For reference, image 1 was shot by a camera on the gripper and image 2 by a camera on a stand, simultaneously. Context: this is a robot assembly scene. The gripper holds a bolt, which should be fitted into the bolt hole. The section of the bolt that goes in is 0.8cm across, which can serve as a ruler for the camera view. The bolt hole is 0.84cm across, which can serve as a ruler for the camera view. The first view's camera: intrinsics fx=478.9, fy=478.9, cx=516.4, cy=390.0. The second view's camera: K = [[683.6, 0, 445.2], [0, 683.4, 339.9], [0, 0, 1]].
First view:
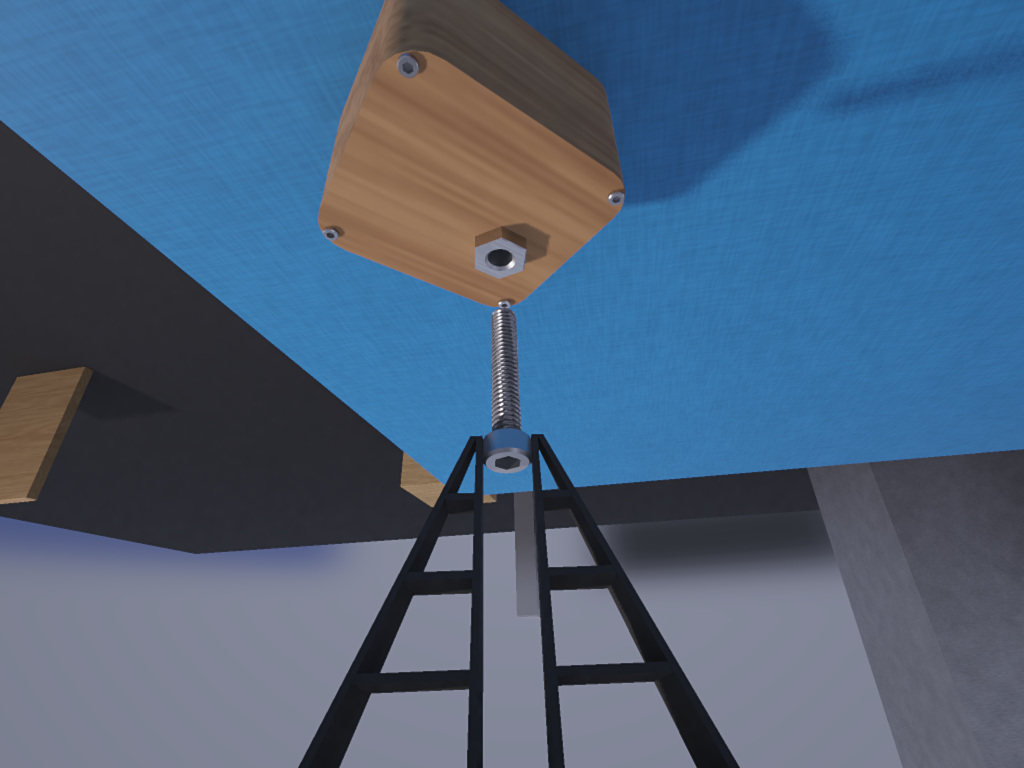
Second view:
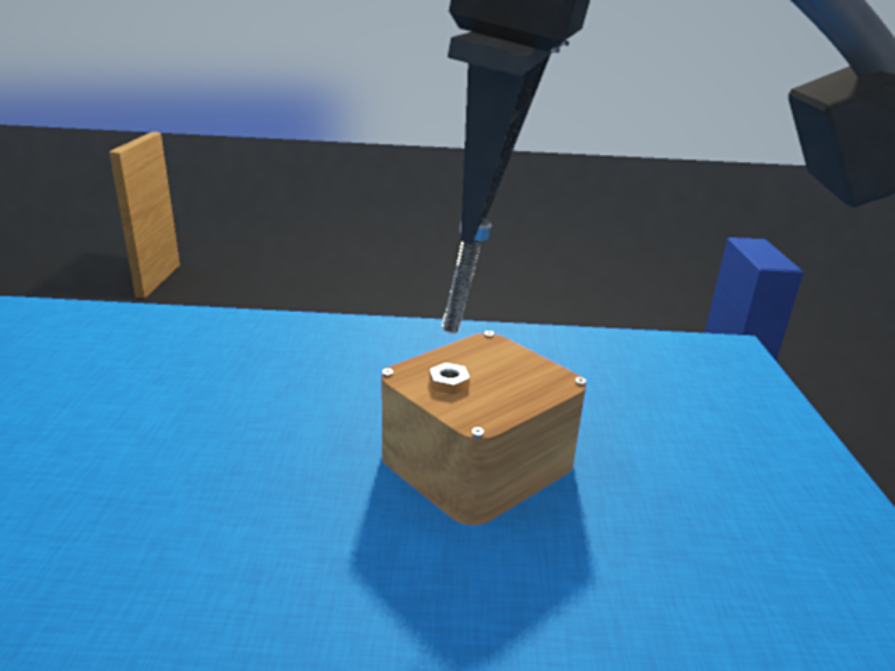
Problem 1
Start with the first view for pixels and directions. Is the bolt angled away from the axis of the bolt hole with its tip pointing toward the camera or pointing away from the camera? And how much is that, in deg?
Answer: away, 9.7°
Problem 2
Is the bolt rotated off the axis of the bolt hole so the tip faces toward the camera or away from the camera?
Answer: away
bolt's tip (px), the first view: (503, 316)
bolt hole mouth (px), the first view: (500, 260)
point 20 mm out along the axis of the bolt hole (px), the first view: (500, 308)
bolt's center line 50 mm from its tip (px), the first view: (507, 456)
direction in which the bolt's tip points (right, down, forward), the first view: [-0.04, -0.79, 0.61]
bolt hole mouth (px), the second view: (449, 373)
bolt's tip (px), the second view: (450, 329)
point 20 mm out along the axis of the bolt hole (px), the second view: (451, 334)
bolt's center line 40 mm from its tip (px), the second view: (470, 247)
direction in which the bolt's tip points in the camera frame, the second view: [-0.20, 0.85, 0.49]
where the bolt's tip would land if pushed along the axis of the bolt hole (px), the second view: (448, 373)
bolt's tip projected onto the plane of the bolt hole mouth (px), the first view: (502, 261)
